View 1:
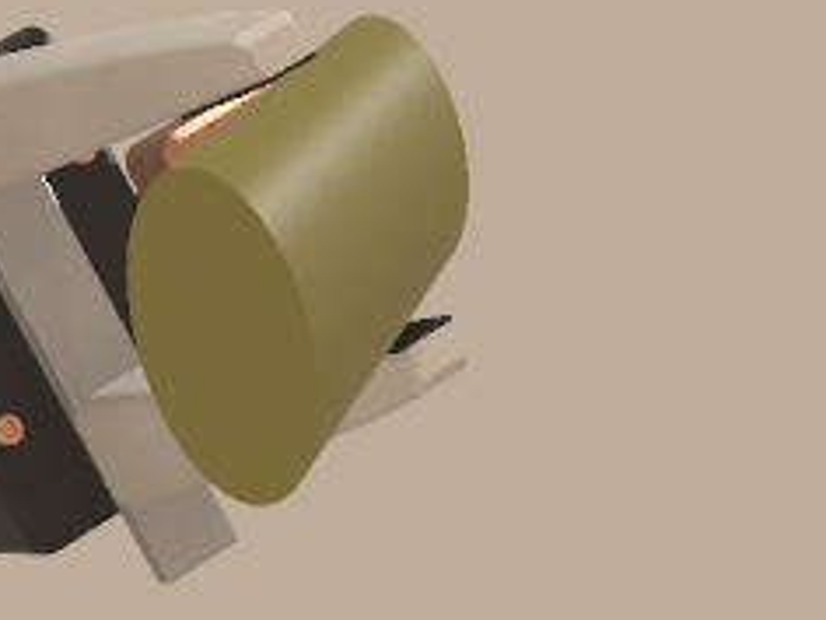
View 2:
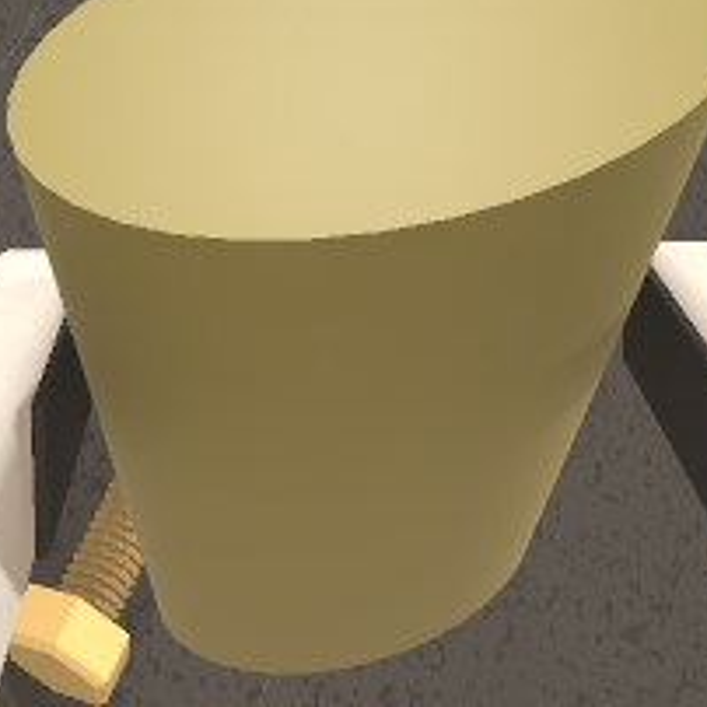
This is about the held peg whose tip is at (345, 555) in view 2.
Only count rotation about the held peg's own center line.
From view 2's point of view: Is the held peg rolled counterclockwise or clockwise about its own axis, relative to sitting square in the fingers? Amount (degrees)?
Counterclockwise, 13 degrees

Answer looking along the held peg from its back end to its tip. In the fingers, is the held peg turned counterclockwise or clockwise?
Counterclockwise

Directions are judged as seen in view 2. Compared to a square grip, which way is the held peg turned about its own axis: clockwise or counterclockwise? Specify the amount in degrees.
Counterclockwise, 13 degrees

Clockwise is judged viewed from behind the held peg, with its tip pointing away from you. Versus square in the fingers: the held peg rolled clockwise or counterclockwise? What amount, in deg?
Counterclockwise, 13 degrees
